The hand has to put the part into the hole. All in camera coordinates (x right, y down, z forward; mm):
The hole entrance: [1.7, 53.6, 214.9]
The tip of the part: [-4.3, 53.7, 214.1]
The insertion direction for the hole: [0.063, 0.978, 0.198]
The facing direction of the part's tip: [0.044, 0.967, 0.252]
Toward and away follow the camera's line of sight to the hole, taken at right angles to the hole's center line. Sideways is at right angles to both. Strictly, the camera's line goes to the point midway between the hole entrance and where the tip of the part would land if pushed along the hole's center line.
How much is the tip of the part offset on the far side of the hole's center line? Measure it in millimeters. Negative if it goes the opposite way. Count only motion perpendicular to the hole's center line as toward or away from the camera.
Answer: -0.6
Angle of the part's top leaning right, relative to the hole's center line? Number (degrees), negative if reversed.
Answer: 1.0
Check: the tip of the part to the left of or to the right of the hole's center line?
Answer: left
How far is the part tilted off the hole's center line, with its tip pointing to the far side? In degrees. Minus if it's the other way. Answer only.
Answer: 3.2
